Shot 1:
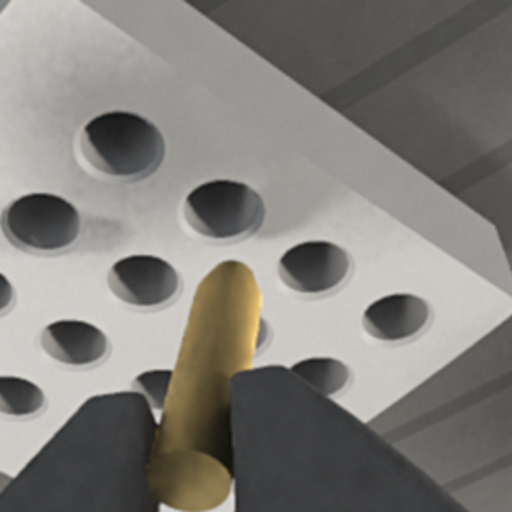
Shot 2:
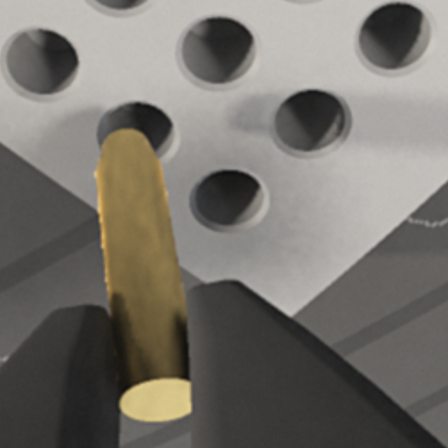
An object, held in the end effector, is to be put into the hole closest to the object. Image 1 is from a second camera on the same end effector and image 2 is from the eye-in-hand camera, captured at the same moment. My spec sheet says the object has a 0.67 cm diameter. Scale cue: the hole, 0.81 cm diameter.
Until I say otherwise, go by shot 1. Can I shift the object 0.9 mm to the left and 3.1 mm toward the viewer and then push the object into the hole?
No. Tilt the object's back end 8° to the right and 13° away from the viewer, pivoting on its leading end. Then make that move, and push it straight in.
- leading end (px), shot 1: [232, 279]
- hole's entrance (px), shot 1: [221, 213]
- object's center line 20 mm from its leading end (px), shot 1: [207, 396]
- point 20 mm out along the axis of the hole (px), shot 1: [227, 352]
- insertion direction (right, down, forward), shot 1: [-0.01, -0.46, 0.89]
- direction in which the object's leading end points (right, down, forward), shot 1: [0.13, -0.26, 0.96]
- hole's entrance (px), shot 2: [138, 136]
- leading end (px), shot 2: [125, 145]
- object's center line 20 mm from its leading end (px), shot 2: [146, 296]
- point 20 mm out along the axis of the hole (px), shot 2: [128, 243]
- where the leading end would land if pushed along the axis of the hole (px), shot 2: [129, 112]
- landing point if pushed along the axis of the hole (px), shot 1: [230, 234]

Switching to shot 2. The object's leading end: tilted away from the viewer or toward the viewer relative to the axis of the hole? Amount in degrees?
11° toward

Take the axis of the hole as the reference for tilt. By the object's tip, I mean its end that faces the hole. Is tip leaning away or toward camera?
toward
